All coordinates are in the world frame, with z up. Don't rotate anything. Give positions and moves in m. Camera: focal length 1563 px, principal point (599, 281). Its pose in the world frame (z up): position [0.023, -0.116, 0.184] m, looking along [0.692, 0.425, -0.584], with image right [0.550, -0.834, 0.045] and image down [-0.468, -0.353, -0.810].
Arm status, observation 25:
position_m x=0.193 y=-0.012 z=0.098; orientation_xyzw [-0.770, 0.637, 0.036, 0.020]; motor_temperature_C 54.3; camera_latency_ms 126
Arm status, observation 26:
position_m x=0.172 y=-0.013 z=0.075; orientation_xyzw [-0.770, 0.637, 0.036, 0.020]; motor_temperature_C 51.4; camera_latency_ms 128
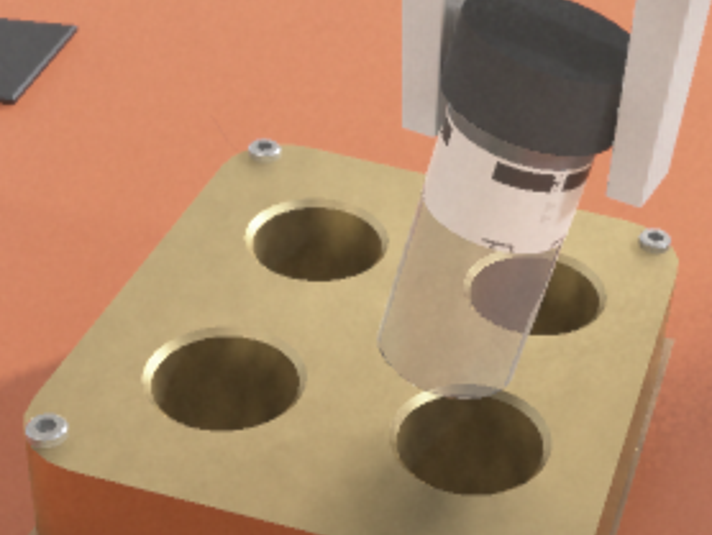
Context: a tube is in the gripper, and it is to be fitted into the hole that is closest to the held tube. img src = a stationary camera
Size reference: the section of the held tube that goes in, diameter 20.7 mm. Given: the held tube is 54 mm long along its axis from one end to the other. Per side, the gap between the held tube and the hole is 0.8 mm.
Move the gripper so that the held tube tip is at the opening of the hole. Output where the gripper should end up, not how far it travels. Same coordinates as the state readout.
x=0.173 y=-0.017 z=0.061
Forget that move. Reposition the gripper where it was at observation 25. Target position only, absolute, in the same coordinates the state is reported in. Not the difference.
x=0.193 y=-0.012 z=0.098
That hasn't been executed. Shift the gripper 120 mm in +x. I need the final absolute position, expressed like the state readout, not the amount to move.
x=0.292 y=-0.013 z=0.075
